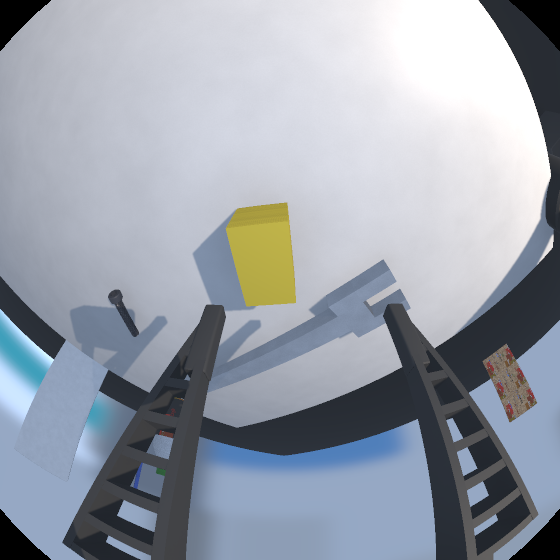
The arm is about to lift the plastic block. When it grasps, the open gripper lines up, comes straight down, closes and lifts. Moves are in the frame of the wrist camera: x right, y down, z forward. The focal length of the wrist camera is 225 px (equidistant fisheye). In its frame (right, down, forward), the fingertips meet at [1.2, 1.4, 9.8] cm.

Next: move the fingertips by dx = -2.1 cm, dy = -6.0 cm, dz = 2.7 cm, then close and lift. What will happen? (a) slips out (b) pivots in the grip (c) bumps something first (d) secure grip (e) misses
e
